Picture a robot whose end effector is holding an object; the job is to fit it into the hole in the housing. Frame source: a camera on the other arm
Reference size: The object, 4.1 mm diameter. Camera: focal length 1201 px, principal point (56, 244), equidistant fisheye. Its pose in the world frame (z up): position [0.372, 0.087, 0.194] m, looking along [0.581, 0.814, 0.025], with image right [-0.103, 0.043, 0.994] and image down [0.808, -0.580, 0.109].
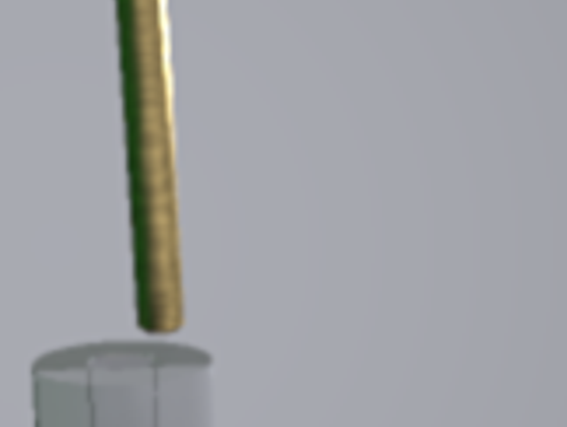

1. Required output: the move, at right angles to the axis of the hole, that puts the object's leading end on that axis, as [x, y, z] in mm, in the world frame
[0.9, 0.7, -3.3]
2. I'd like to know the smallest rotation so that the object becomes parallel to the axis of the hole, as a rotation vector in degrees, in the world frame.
[1, 2, 0]
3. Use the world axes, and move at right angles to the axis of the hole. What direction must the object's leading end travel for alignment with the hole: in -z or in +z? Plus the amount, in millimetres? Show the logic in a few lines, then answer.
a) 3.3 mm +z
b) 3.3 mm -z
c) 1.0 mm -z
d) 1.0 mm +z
Move right ≈ -3.4 mm, along [-0.17, 0.01, 0.99]
Move away from the camera ≈ 0.8 mm, along [0.45, 0.89, 0.07]
z: -3.4 × 0.99 + 0.8 × 0.07 = -3.3 mm
Final answer: b
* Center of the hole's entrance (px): (122, 361)
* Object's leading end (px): (161, 330)
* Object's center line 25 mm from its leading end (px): (141, 31)
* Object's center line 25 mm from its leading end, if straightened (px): (150, 30)
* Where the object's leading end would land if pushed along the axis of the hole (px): (161, 362)
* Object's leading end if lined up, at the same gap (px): (121, 329)
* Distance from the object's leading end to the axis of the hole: 3.5 mm
